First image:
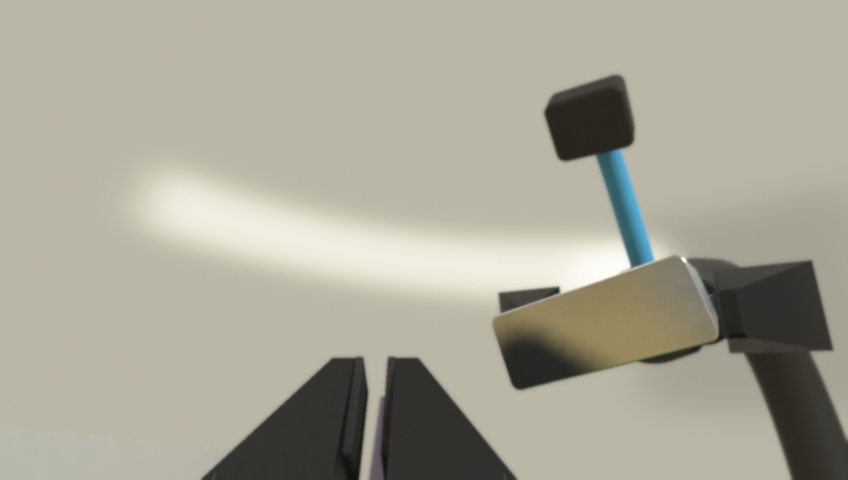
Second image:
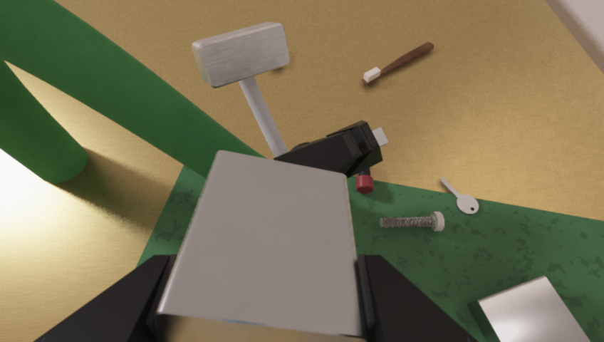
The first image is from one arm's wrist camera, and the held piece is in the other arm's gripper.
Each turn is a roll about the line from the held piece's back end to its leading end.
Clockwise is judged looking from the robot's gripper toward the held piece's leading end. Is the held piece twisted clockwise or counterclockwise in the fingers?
clockwise

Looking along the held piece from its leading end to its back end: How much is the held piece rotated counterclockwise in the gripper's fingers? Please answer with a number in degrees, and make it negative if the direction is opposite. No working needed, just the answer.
13

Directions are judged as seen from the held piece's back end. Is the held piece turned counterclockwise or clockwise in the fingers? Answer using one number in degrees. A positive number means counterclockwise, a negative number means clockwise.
-13

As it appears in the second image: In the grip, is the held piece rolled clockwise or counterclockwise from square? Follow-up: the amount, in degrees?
clockwise, 13°
